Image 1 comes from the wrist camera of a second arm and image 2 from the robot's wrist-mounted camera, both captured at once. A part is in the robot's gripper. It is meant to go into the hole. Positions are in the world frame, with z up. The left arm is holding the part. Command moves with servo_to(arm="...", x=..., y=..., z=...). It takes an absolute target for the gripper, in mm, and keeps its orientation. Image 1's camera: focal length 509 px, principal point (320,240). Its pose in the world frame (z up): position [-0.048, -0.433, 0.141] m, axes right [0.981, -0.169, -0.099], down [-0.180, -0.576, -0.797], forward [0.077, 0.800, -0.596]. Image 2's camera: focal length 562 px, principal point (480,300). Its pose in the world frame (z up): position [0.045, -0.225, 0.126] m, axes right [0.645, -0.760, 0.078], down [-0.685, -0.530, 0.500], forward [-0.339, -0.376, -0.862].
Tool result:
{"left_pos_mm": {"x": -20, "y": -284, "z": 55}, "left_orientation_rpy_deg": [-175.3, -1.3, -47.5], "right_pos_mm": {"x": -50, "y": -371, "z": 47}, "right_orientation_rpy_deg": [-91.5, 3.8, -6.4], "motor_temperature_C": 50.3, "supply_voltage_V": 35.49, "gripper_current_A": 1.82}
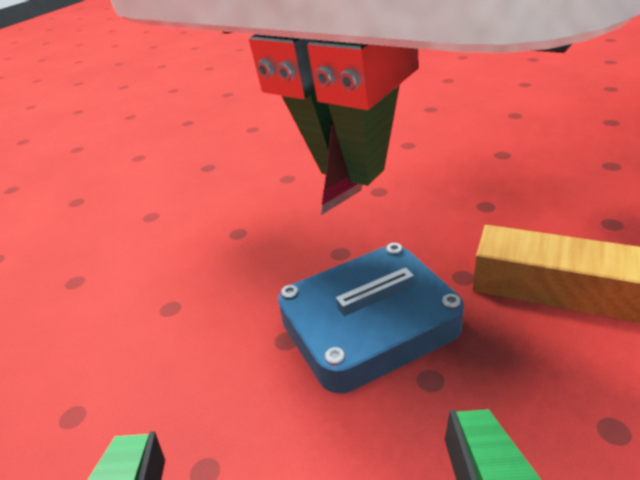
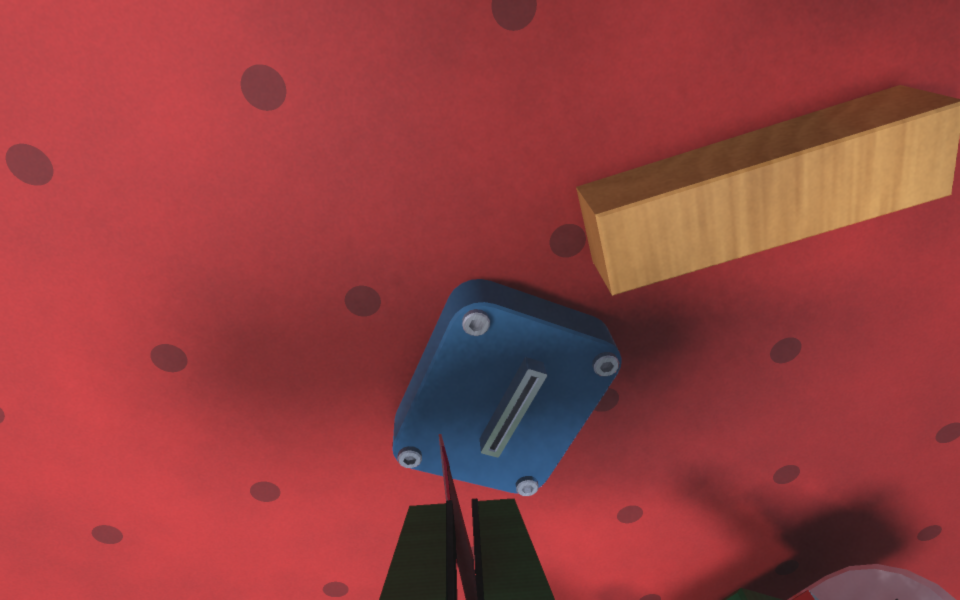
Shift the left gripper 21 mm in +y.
servo_to(arm="left", x=-20, y=-263, z=55)
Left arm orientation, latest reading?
[-175.3, -1.3, -47.5]
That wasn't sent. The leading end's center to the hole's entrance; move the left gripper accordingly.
servo_to(arm="left", x=-13, y=-301, z=29)
